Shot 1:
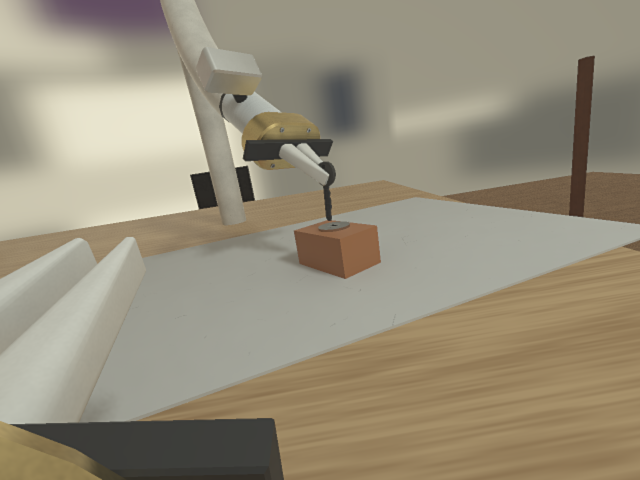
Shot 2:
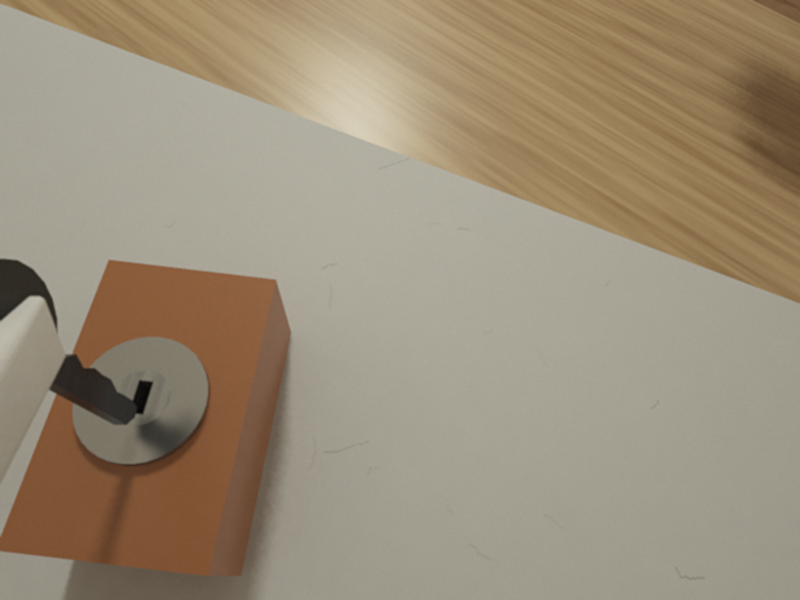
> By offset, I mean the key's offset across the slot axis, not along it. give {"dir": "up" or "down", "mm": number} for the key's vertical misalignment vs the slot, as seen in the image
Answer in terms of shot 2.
{"dir": "down", "mm": 4.7}
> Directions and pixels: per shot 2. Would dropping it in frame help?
No
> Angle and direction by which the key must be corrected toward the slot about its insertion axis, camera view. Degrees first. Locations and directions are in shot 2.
7° clockwise
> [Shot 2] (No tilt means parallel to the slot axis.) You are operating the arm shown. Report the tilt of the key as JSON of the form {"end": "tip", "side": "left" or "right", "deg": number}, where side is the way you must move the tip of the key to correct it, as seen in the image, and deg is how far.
{"end": "tip", "side": "left", "deg": 4}
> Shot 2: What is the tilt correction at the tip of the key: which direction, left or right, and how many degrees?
Left, 4°
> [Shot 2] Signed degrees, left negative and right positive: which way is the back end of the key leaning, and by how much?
-4°
